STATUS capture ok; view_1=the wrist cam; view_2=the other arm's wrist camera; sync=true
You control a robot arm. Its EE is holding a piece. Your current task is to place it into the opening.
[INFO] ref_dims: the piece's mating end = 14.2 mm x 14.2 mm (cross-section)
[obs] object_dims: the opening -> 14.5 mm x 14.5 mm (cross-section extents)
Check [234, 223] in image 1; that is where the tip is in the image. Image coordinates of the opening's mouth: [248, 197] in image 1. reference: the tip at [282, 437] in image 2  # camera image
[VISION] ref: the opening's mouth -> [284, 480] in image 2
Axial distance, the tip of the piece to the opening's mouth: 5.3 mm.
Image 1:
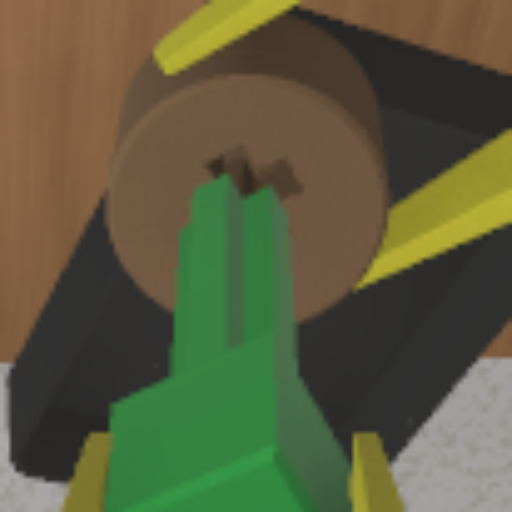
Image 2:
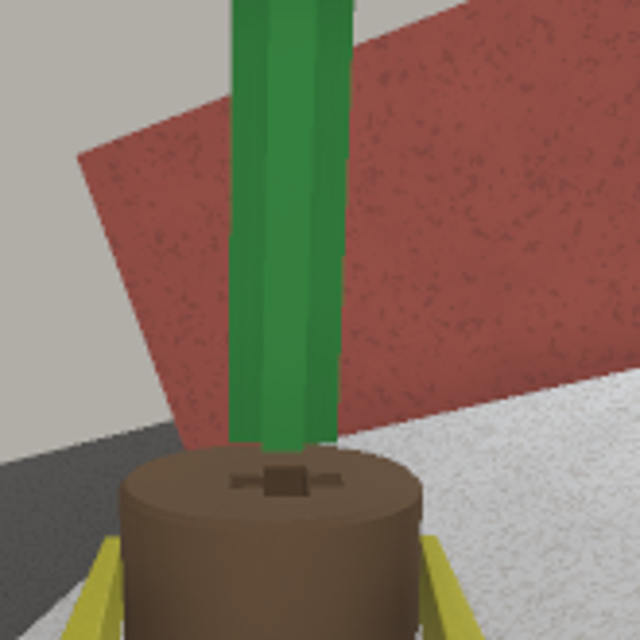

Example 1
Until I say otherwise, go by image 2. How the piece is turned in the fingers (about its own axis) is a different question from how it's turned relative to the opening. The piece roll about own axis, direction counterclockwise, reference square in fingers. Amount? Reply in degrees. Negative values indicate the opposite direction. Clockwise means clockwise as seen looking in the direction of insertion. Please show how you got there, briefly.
Across its tip, its midline runs from [228, 436] to [336, 438]
Square in the fingers, that would run from [235, 429] to [330, 444]
So it's rolled about 28° counterclockwise
So: 28
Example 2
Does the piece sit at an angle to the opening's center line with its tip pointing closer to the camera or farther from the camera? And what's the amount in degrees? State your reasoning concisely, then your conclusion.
If it were straight, the piece would be seen about 76° from end-on
It's seen about 74° from end-on
Its rear end leans 76 - 74 = 2° closer to the camera, so its tip points farther from the camera
So: 2 degrees farther
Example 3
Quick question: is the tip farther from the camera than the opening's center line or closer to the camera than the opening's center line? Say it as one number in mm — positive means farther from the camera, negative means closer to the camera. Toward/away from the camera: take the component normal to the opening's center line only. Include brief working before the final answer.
Image 2: tip at [282, 437], opening at [284, 480]
Image 1: tip at [234, 223], opening at [248, 197]
Let g be the gap along the axis, d the offset away from image 2's camera, and s the offset to the right in image 2
s ≈ -0.3 mm
In image 2 it looks 5.8 mm out along the axis: 0.96 g + 0.27 d = 5.8
In image 1 it looks -1.9 mm across the axis (right is positive): -0.88 d - 0.48 s = -1.9
Solving: g = 5.4 mm, d = 2.3 mm
So: 2.3
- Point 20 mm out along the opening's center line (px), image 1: [246, 264]
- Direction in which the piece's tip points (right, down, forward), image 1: [0.03, -0.55, 0.83]
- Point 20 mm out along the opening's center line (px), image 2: [284, 329]
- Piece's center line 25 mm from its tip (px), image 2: [286, 244]
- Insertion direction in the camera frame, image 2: [0.02, 0.94, 0.34]
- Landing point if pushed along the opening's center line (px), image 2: [282, 476]
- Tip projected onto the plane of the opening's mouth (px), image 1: [234, 206]
